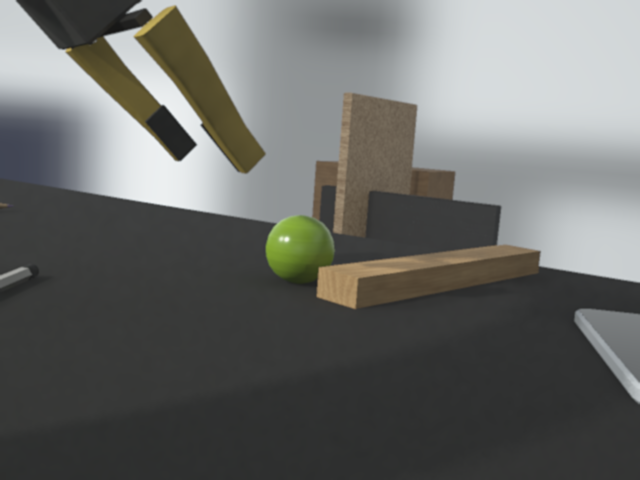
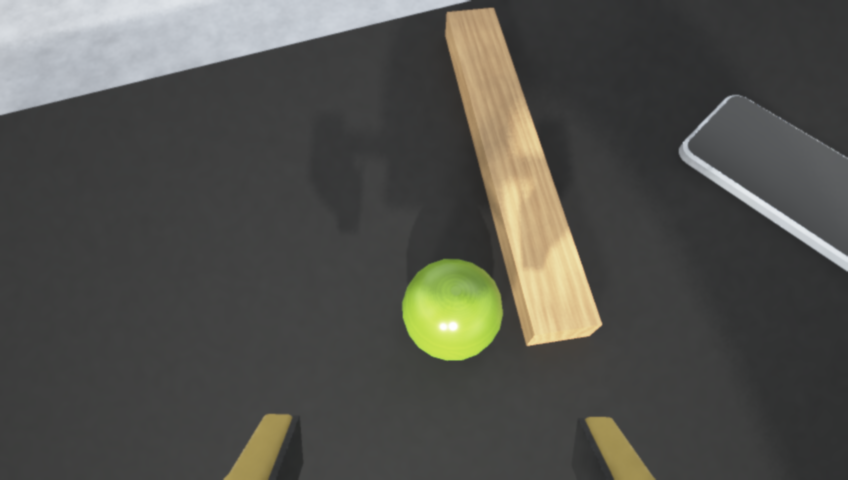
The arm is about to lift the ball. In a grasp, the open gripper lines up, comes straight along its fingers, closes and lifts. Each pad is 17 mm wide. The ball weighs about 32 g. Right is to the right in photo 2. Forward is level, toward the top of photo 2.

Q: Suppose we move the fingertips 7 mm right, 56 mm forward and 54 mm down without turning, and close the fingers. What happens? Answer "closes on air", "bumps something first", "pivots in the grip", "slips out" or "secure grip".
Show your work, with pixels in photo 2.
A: Open fingertips: [356, 316] and [535, 318]
Their height above the table: 29 mm
Way in: clear.
The fingers overlap it by 15 mm from their tips.
Width at the pads: 42 mm
Once gripped, the pads press on it about 25° from head-on.
Weight: about 32 g
Center of mass: [452, 308]
The pads can hold that.
Answer: secure grip

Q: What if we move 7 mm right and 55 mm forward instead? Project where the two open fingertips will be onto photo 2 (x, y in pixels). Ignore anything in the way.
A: [341, 268] and [571, 271]

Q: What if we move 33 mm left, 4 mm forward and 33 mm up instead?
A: [137, 408] and [476, 411]

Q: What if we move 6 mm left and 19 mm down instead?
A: [296, 443] and [539, 445]

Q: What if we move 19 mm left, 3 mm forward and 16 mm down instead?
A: [256, 432] and [501, 434]

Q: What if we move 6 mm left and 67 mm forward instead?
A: [306, 238] and [530, 240]

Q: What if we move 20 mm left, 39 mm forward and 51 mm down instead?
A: [292, 350] and [480, 352]

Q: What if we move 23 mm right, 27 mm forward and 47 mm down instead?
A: [390, 378] and [586, 380]
